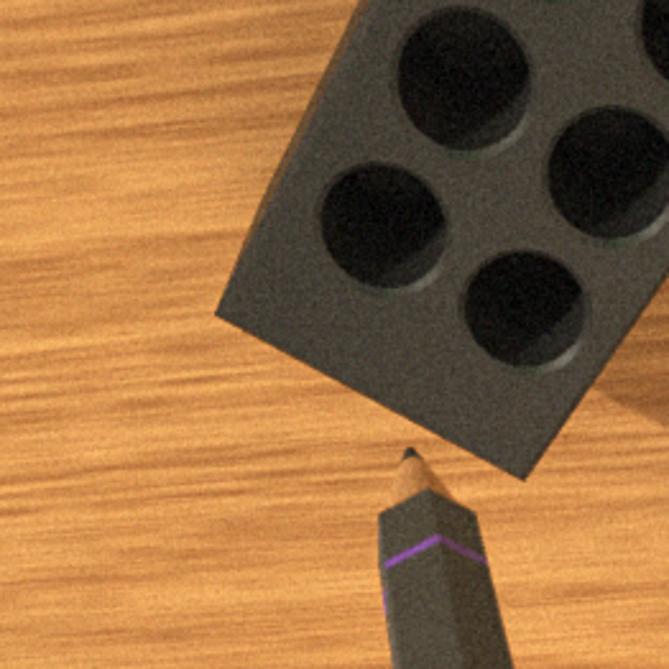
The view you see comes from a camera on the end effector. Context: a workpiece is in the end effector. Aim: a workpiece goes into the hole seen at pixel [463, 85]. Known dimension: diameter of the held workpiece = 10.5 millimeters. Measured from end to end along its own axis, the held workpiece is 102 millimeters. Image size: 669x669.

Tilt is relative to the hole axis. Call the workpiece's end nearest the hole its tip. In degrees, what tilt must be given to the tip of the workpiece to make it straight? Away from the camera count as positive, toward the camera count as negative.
-6°
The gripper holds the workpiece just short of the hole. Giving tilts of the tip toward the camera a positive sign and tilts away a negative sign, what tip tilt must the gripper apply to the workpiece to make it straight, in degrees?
+6°
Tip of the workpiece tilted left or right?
Left
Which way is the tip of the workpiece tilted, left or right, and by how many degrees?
Left, 9 degrees
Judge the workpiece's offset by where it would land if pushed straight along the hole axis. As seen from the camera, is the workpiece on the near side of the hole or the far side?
far
